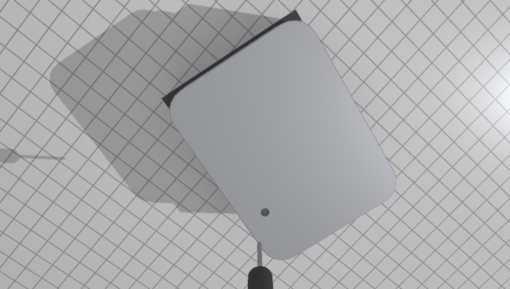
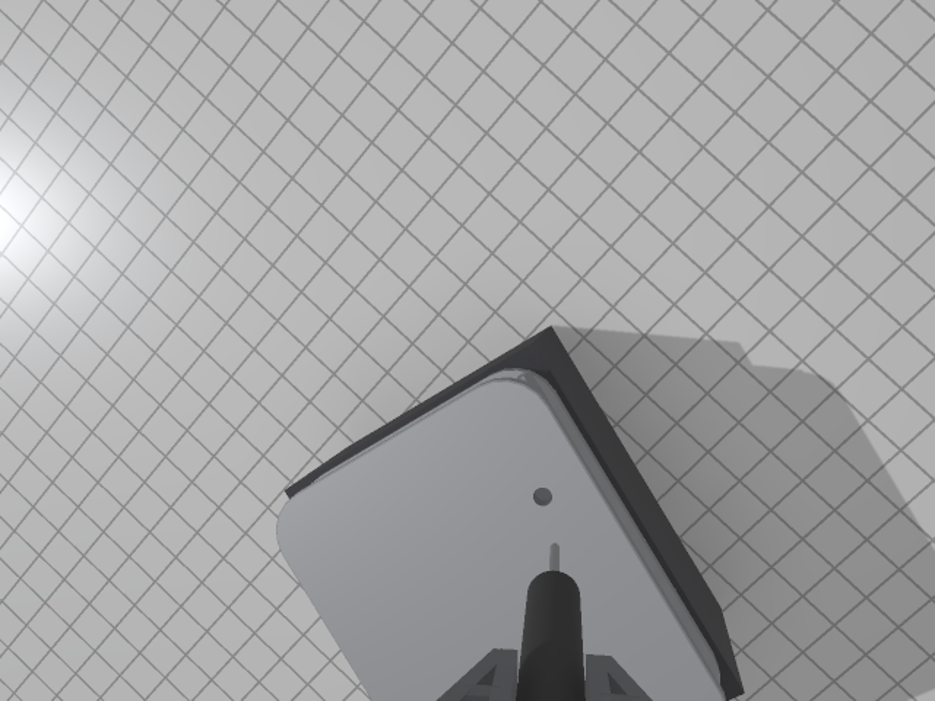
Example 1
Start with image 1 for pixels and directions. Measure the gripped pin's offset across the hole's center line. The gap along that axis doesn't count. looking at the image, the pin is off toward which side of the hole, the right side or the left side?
the left side
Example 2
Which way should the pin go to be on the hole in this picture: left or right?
right
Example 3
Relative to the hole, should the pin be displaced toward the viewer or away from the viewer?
Away from the viewer
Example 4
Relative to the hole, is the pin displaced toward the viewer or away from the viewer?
Toward the viewer
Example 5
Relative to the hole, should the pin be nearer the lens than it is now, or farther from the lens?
Farther
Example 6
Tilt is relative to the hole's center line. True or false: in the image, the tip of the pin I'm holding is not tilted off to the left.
True
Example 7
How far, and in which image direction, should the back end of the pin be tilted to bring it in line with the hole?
4° to the right
